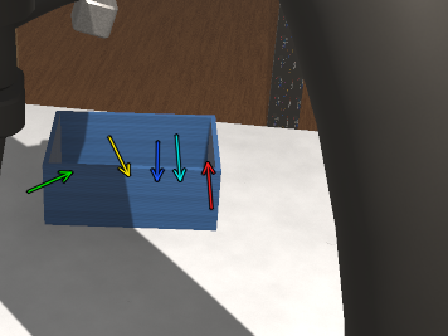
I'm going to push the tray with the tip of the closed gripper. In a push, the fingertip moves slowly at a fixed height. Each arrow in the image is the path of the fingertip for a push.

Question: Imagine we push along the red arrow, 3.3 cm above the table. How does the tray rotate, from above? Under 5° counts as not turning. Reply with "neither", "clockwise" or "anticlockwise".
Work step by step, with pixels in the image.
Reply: The push goes from [211, 208] to [207, 163].
In the image, it goes mostly up.
The center of mass is at [132, 175]. Projected to the push's height, it's at [133, 160].
The push's line passes right of the center of mass.
Pushing up, right of the center of mass, turns it counterclockwise.
Answer: anticlockwise
